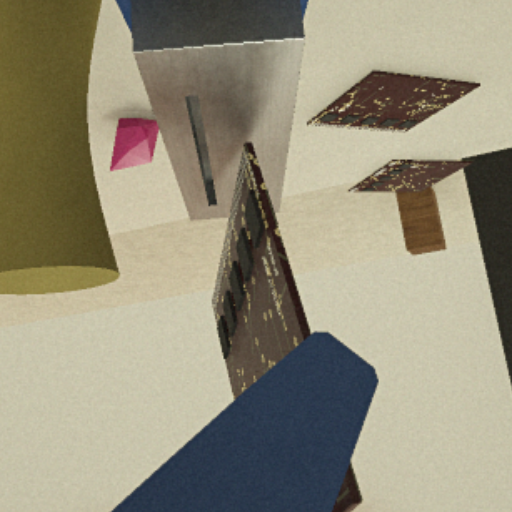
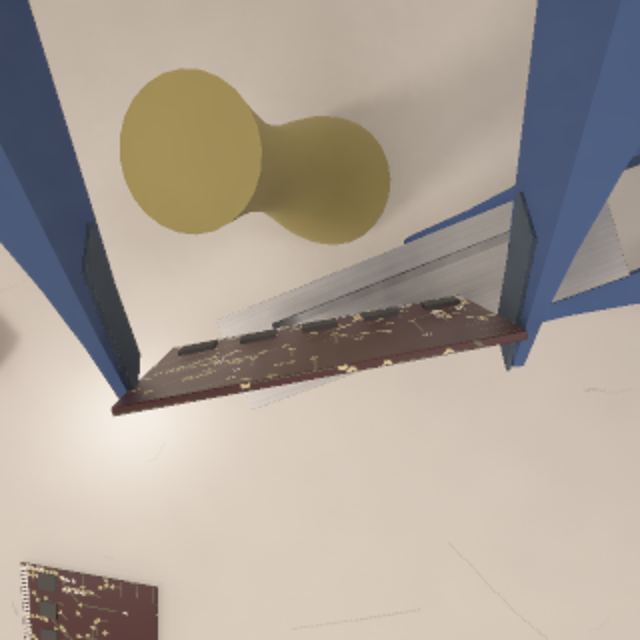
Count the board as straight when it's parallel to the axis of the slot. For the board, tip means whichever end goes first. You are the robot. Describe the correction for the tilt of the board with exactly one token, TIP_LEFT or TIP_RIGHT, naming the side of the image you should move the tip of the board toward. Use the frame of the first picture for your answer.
TIP_RIGHT

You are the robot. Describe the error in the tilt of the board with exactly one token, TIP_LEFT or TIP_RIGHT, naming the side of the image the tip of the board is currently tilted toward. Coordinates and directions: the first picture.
TIP_LEFT

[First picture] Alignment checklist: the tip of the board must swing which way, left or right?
right

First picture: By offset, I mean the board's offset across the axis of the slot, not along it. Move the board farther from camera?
No

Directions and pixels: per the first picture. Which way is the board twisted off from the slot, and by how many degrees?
Clockwise, 11°

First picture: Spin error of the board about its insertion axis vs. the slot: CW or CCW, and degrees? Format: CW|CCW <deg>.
CW 11

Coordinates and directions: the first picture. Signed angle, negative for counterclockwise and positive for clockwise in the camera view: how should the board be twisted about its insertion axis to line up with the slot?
-11°

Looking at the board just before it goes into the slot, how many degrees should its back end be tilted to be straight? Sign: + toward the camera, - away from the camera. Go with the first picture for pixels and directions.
-17°

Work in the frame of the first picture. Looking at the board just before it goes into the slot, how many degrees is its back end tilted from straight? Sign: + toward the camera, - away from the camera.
+17°

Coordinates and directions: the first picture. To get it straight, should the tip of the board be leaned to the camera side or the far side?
Lean it 17° to the camera side.

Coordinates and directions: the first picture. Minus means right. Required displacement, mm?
4 mm

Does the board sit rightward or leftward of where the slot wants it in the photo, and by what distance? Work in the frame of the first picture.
Rightward, 4 mm

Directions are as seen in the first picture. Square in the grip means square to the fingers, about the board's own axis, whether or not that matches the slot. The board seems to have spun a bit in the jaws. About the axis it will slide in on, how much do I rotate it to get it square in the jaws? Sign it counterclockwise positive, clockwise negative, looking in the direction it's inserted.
-6°
